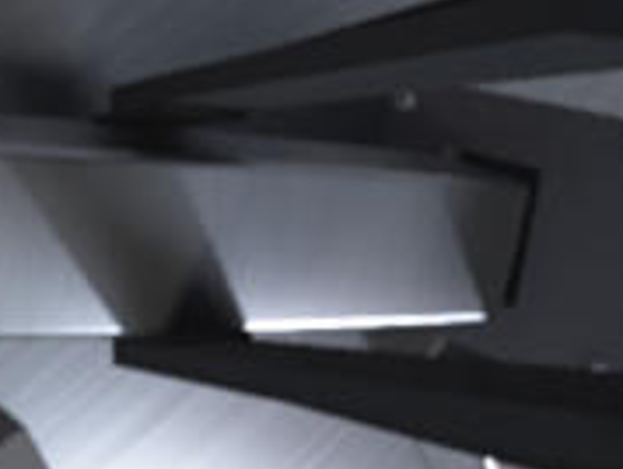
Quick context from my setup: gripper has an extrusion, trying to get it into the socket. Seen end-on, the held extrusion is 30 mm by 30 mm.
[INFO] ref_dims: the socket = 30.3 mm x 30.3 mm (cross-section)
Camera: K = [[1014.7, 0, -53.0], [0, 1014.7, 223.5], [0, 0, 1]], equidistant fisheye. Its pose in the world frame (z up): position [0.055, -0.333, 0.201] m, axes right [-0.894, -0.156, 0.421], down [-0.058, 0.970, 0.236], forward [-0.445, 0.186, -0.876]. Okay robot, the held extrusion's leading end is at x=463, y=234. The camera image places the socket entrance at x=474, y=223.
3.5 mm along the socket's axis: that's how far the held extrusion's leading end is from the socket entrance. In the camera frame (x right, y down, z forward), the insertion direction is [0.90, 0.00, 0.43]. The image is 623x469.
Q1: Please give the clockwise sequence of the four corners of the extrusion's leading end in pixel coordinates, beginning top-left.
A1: x=429, y=152, x=529, y=184, x=496, y=322, x=402, y=278
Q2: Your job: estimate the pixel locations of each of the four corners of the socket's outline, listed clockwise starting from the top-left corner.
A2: x=434, y=142, x=542, y=169, x=514, y=309, x=411, y=271
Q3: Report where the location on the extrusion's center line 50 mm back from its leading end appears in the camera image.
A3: x=296, y=229
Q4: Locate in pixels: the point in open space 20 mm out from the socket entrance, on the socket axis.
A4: x=421, y=223
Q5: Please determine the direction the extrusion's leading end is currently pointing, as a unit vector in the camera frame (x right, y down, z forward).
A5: [0.93, 0.03, 0.36]
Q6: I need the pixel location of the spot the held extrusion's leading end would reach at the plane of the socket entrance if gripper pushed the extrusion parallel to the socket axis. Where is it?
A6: x=472, y=234
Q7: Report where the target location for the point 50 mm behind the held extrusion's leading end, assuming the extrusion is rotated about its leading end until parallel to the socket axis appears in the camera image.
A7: x=310, y=235
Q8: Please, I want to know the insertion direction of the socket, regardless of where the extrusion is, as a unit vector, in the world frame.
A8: [-1.00, -0.06, 0.00]
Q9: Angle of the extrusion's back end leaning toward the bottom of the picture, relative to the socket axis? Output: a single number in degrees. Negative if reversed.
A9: -1.3
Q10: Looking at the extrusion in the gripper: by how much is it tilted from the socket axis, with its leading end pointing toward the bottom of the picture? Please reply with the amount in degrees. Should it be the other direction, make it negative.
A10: 1.3
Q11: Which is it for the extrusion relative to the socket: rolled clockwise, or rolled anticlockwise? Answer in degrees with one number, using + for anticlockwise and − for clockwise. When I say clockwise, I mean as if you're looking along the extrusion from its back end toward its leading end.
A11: -2.3
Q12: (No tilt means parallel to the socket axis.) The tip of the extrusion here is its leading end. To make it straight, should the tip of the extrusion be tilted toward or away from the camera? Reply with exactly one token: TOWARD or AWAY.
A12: AWAY
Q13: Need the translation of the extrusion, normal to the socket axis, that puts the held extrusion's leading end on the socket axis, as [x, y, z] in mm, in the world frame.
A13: [0.1, -2.5, 0.0]
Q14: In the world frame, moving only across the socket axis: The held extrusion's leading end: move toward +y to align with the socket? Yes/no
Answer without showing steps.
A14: No
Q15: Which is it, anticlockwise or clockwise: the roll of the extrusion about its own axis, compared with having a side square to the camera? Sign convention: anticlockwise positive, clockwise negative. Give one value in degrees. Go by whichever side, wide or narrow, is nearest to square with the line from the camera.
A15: -15.0
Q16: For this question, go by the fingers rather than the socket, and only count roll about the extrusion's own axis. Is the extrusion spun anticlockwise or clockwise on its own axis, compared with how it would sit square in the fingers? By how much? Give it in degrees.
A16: Clockwise, 16.2 degrees
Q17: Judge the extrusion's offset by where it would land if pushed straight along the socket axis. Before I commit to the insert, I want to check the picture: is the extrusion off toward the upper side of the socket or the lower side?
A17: It's off toward the lower side in the picture.
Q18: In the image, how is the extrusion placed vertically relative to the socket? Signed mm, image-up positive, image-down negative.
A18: -2 mm
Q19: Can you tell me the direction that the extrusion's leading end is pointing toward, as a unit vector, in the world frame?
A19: [-1.00, -0.05, 0.08]
